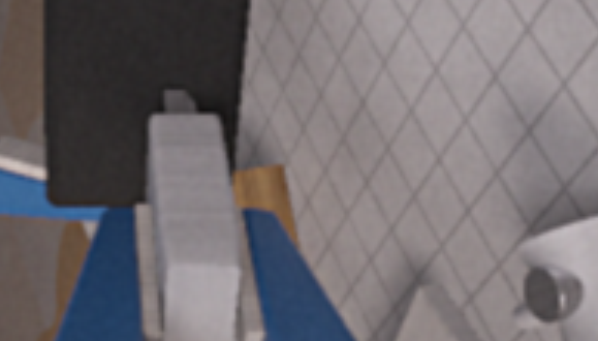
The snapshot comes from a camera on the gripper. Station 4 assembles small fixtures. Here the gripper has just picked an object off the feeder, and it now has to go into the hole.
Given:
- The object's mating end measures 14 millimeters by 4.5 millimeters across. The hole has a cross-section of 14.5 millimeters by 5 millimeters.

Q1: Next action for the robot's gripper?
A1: It's lined up and straight, so slide it straight in.

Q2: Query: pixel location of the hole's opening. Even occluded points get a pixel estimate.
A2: [177, 130]

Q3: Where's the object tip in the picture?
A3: [177, 130]

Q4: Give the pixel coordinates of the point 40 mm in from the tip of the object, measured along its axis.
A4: [197, 296]

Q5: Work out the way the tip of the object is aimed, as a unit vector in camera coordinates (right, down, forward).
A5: [0.01, -0.58, 0.81]

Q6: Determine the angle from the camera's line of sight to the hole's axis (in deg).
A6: 30.4°

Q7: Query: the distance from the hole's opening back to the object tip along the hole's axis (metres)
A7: 0.000 m

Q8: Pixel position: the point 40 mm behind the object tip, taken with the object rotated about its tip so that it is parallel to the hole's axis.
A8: [197, 296]

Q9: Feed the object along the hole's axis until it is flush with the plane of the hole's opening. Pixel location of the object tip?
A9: [177, 130]

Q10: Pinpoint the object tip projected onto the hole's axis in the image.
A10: [177, 130]
